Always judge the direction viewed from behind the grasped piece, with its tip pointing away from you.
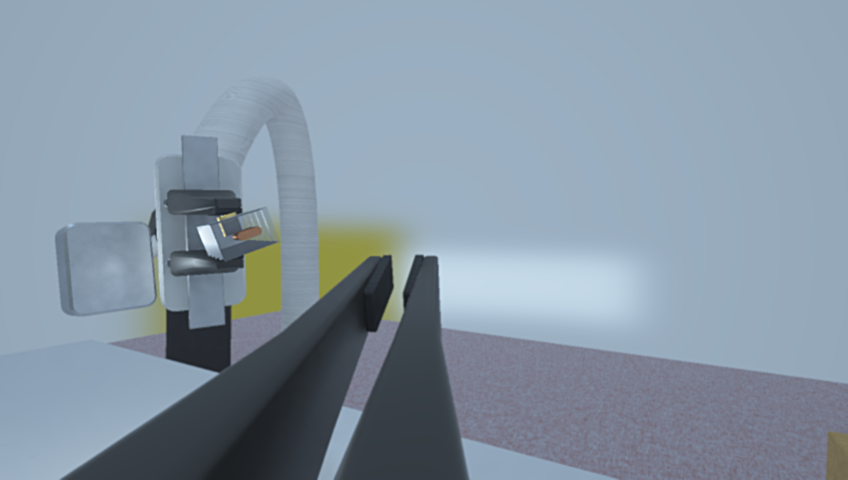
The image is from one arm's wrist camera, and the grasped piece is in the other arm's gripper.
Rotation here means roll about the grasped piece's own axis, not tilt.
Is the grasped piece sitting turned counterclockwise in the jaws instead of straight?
no
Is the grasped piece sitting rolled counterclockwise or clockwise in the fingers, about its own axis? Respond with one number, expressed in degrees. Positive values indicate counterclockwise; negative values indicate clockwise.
-18
